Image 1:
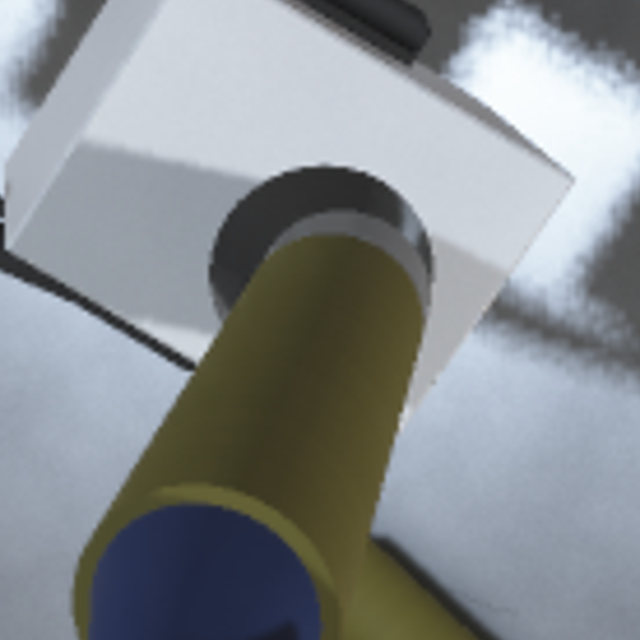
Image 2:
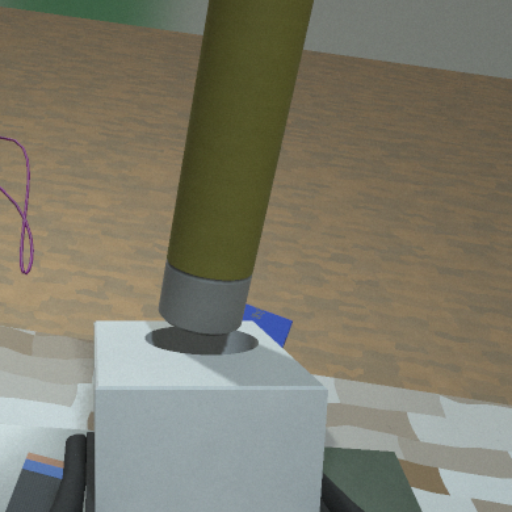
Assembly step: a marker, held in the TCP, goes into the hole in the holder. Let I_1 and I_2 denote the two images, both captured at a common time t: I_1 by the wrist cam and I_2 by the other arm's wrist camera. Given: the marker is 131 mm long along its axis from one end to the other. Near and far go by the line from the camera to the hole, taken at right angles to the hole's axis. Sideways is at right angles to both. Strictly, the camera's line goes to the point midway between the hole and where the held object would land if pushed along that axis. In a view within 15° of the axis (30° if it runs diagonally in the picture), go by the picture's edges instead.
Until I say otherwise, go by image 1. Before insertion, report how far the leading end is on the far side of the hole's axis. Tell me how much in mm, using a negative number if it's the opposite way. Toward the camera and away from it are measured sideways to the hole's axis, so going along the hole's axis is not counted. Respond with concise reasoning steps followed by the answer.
Image 1: leading end at (344, 291), hole at (320, 273)
Image 2: leading end at (198, 318), hole at (201, 339)
Let g be the gap along the axis, d the offset away from image 1's camera, and s the offset to the right in image 1
s ≈ 1.3 mm
In image 1 it looks 2.9 mm out along the axis: 0.28 g + 0.96 d - 0.01 s = 2.9
In image 2 it looks 4.5 mm out along the axis: 0.97 g + 0.24 d + 0.08 s = 4.5
Solving: g = 4.1 mm, d = 1.8 mm
Answer: 1.8
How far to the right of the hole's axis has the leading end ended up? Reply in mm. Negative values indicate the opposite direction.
1.3
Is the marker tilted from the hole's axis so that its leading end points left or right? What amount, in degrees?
right, 11°
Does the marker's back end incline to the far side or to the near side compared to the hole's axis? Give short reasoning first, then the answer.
Leading end at (344, 291)
50 mm back along its center line: (288, 420)
If it were straight, that would be at (429, 438)
The difference has a component of 74.3 px to the near side
At about 10.96 px/mm, that's 74.3 / 10.96 = 6.8 mm
Its back end leans asin(6.8 / 50) = 8° that way, so its leading end points to the far side
Answer: near side
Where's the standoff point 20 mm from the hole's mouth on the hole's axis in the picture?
(347, 321)
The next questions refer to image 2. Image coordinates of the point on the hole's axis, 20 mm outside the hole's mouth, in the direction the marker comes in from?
(204, 248)
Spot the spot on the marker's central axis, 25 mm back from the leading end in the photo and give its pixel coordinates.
(219, 209)
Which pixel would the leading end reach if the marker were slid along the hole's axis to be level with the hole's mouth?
(198, 336)
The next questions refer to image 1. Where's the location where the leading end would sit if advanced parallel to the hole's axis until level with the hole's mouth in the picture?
(339, 281)
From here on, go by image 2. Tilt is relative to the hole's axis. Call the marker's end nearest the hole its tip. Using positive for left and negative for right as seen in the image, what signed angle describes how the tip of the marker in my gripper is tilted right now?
8°
